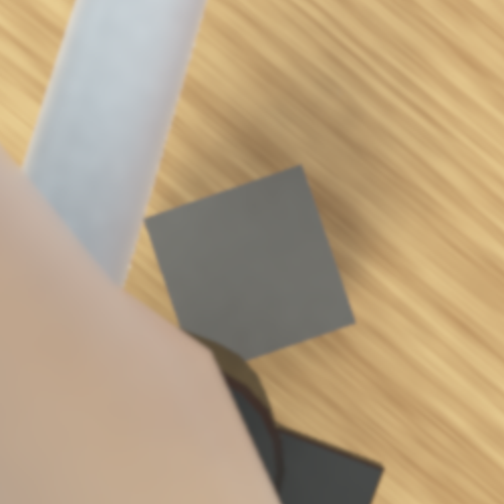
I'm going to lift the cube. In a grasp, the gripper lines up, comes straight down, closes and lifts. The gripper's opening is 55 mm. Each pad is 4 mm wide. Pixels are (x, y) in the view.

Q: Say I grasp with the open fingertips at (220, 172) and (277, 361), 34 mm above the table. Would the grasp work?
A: Yes.
